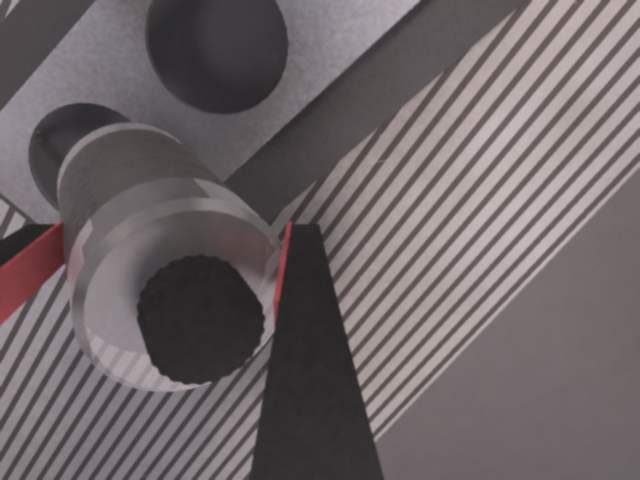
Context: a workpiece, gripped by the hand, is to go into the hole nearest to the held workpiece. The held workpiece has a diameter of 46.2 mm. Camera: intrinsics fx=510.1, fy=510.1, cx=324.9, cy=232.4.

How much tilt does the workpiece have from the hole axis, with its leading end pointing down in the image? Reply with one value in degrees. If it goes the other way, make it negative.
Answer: 0
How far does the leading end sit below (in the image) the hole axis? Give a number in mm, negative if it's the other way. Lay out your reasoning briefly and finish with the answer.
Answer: Leading end at [132, 188], hole at [94, 168]
Gap along the axis ≈ 16.0 mm
Pushed straight in, it lands at [146, 174]
Its miss has a component of 6.1 px down in the image
Scale that way ≈ 2.61 px/mm
Offset = 6.1 / 2.61 = 2.3 mm
Answer: 2.3
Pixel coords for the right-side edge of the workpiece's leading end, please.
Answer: [192, 179]
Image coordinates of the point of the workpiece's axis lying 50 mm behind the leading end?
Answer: [160, 242]
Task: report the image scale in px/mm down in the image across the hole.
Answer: 2.6
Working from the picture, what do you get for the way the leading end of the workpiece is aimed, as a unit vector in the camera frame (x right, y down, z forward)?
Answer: [-0.46, -0.36, 0.81]
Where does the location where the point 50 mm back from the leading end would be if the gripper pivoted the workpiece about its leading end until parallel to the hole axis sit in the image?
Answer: [64, 250]
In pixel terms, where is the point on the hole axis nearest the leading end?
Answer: [75, 181]
